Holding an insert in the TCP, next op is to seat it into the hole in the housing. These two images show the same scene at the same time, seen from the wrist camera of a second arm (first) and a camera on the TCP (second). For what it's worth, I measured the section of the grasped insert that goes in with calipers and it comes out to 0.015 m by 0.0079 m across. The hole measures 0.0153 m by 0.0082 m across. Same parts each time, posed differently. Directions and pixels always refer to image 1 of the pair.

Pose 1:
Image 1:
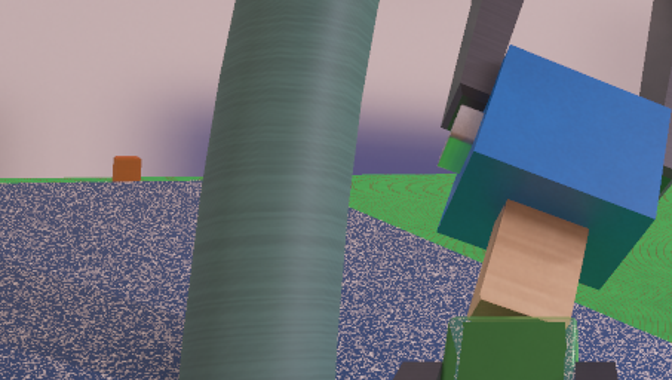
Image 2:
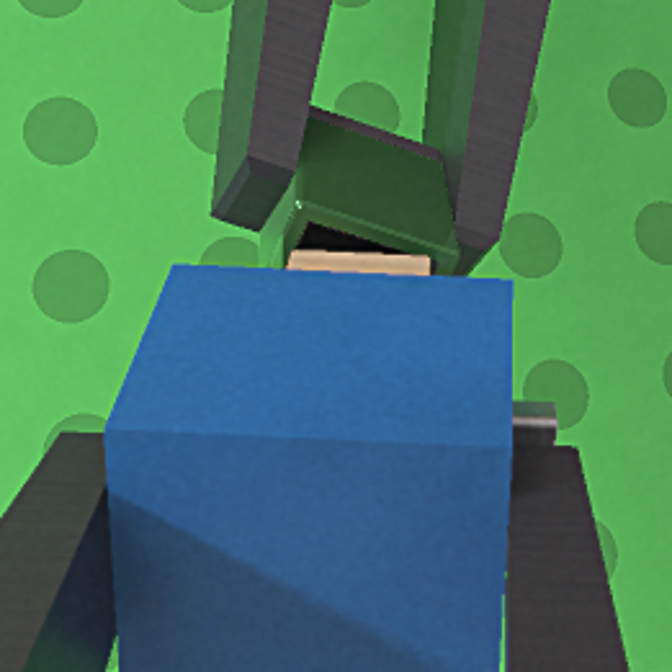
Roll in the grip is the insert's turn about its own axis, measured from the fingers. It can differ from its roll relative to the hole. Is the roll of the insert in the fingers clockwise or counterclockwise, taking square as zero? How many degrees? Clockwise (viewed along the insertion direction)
Clockwise, 1°
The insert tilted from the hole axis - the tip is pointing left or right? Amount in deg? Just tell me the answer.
Left, 9°
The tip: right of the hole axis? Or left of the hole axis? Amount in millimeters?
0.0 mm
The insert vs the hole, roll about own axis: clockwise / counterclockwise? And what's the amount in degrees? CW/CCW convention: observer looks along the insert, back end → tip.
Counterclockwise, 22°
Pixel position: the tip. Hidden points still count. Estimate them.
(516, 324)

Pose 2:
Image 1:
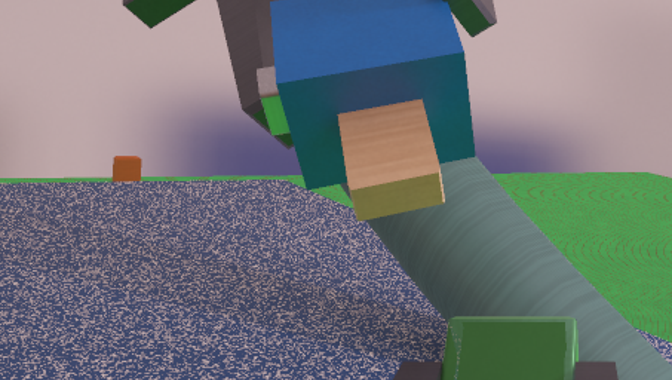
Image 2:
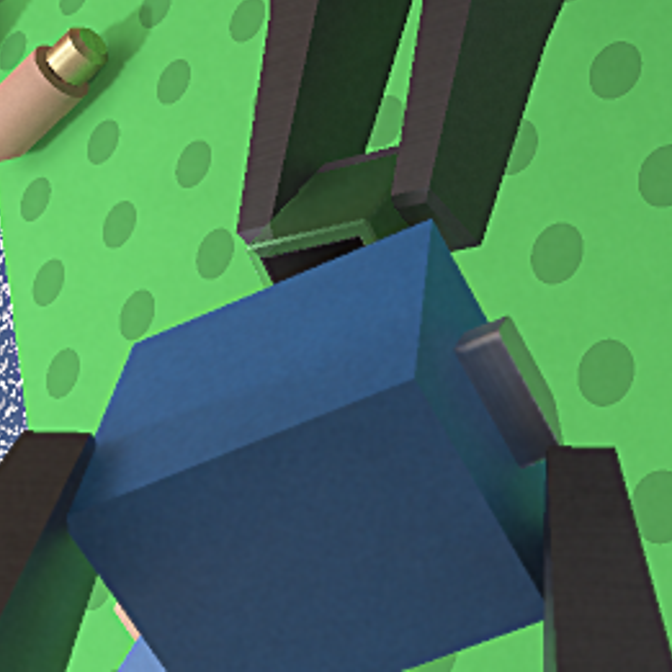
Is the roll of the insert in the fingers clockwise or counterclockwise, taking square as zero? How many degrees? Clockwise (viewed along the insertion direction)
Counterclockwise, 27°
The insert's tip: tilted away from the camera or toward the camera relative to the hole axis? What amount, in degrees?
Toward, 9°
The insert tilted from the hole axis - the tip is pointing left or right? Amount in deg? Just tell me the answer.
Right, 17°
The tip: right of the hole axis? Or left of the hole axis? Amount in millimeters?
Left, 21.8 mm
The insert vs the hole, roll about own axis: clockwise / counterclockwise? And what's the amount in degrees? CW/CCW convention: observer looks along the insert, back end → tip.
Counterclockwise, 2°
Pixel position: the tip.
(398, 197)

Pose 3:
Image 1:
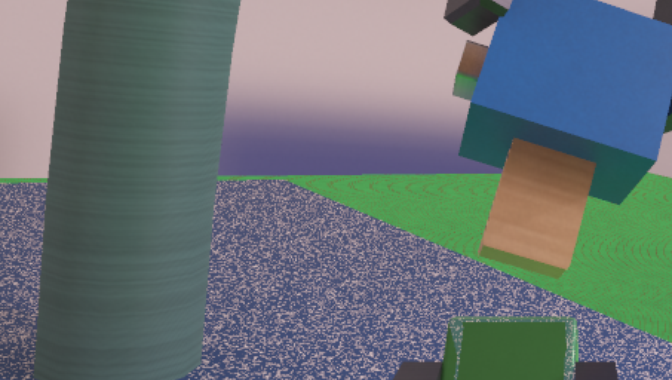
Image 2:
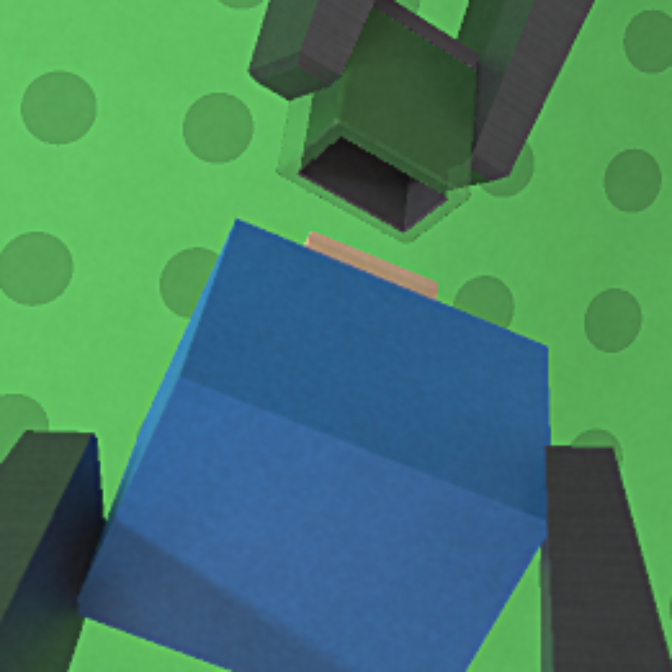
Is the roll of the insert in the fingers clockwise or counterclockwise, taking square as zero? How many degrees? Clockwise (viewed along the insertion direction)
Clockwise, 24°
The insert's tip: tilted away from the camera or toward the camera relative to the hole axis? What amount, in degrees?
Away, 19°
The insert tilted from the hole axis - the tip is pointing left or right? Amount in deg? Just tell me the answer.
Left, 11°
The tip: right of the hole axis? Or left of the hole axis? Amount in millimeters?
0.0 mm
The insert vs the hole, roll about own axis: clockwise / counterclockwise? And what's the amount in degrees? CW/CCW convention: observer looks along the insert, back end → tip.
Counterclockwise, 16°
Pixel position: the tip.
(521, 262)

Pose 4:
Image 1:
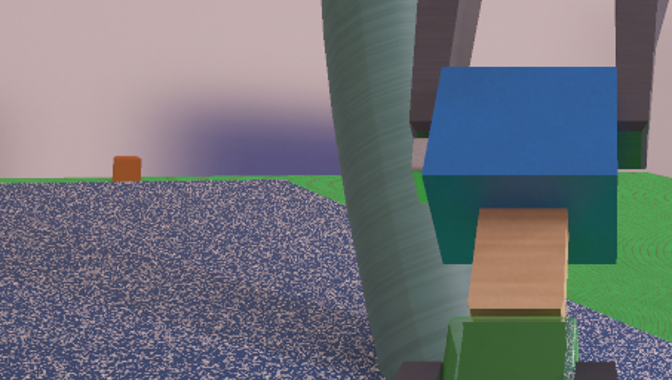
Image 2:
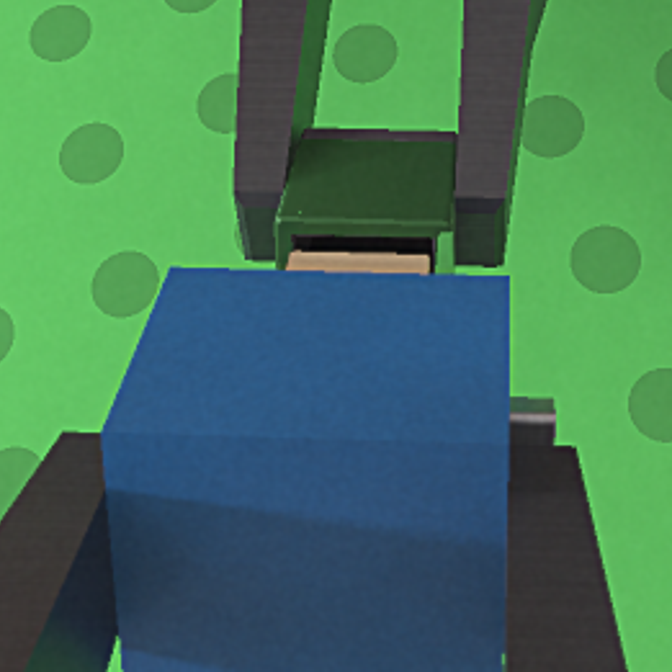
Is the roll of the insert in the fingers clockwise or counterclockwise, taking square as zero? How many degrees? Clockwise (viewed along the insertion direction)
0°
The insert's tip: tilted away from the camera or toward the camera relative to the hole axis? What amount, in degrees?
0°
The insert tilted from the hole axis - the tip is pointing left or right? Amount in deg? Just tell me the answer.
0°
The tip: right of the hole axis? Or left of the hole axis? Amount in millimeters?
0.0 mm
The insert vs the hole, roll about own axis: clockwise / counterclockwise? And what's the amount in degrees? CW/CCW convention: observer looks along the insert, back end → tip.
0°
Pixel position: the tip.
(516, 321)

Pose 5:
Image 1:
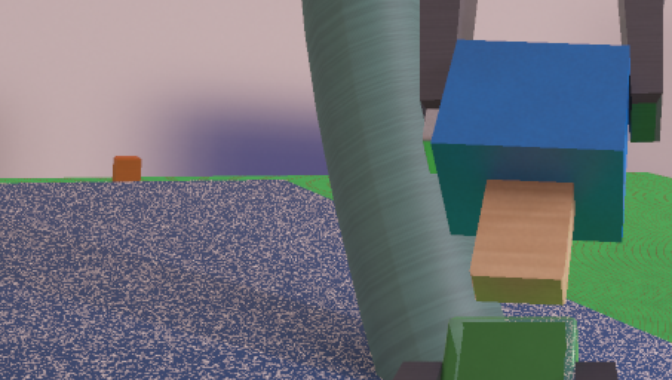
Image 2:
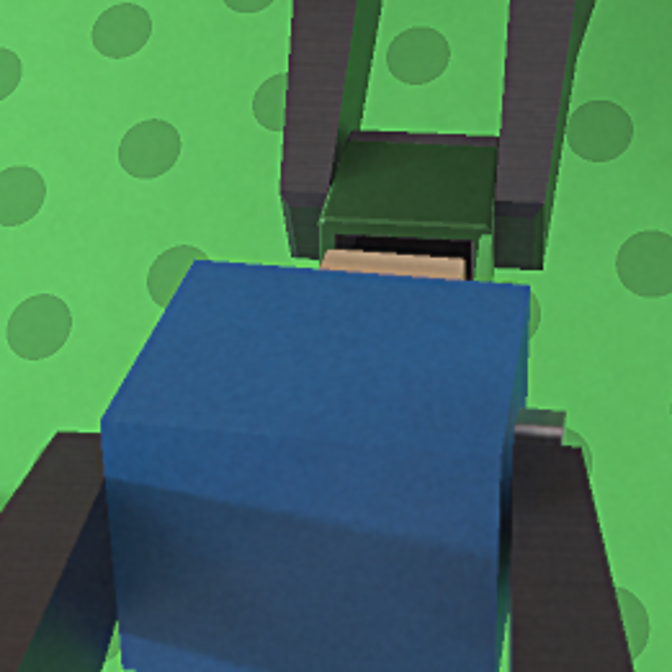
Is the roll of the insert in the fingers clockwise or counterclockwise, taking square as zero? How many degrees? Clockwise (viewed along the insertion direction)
0°
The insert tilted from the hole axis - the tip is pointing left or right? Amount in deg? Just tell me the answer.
Left, 3°
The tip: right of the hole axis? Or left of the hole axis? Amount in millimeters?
Left, 0.2 mm
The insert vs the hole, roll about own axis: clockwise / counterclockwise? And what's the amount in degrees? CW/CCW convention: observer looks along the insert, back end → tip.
0°
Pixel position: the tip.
(517, 290)

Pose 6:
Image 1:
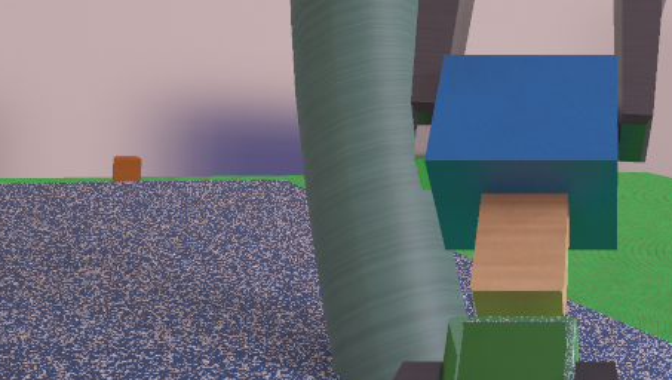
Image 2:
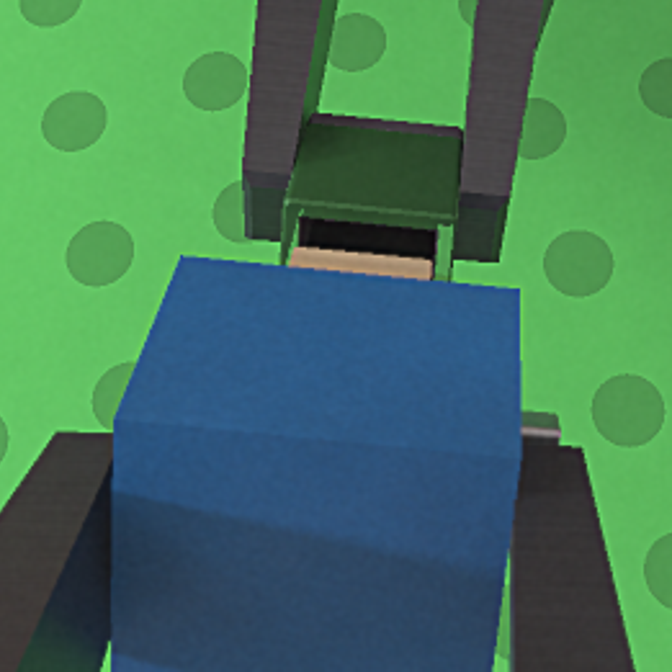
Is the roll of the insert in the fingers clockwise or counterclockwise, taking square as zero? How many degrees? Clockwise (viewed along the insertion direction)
Clockwise, 5°
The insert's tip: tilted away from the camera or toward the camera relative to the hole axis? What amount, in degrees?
0°
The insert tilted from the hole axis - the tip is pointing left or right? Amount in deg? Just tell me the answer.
0°
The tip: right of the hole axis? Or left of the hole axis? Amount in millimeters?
0.0 mm
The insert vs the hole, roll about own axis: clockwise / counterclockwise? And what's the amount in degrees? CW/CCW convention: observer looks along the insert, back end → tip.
0°
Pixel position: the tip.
(518, 303)
